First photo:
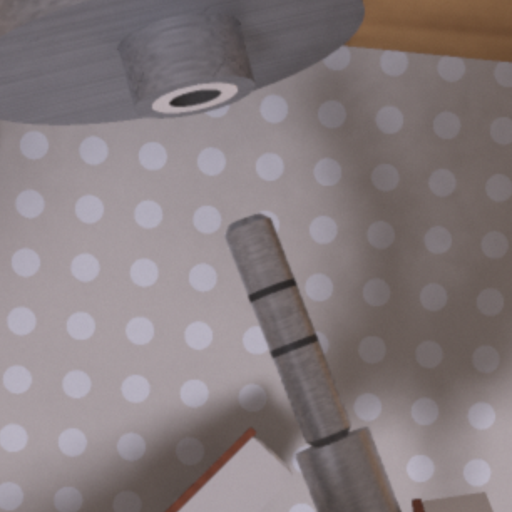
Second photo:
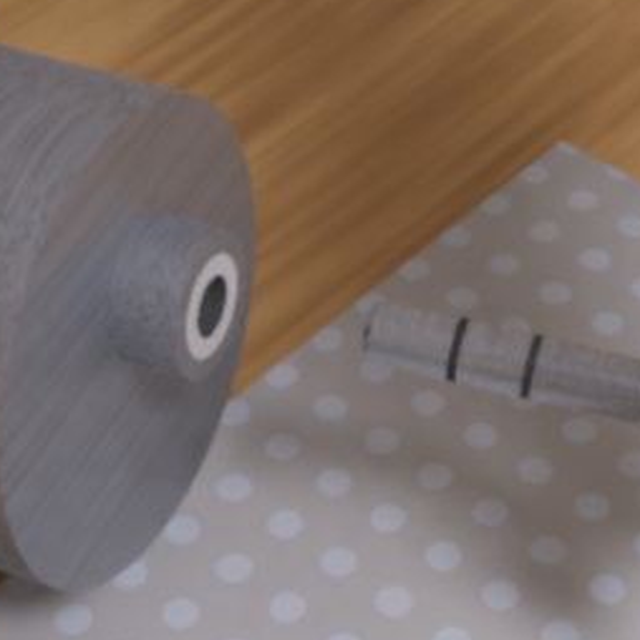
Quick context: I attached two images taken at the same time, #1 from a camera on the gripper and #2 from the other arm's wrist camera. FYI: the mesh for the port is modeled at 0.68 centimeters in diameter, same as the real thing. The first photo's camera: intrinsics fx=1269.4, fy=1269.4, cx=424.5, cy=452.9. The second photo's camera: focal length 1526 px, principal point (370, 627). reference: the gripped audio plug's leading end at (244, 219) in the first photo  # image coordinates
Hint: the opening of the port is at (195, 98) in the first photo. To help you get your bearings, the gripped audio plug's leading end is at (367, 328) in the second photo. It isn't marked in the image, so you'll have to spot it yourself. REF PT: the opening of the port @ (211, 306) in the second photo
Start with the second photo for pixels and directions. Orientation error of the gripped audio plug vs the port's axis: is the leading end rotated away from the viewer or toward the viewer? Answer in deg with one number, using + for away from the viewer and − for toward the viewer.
-7
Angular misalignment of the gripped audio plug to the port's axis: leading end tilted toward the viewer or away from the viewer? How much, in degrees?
Toward, 7°
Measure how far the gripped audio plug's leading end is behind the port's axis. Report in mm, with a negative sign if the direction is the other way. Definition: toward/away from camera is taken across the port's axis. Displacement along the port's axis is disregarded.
1
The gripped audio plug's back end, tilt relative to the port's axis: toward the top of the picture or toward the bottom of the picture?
Up
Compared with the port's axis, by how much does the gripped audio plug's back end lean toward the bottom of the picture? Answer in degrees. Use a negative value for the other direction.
-3
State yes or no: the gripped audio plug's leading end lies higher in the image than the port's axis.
Yes
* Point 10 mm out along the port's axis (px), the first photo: (214, 175)
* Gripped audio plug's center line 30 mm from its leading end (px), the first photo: (331, 440)
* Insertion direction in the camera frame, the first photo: [-0.24, -0.97, -0.04]
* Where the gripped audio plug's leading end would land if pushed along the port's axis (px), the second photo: (221, 285)
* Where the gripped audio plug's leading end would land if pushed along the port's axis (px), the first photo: (212, 92)
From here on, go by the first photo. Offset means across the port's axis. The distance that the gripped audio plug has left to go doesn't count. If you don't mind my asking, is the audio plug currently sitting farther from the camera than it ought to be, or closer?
closer
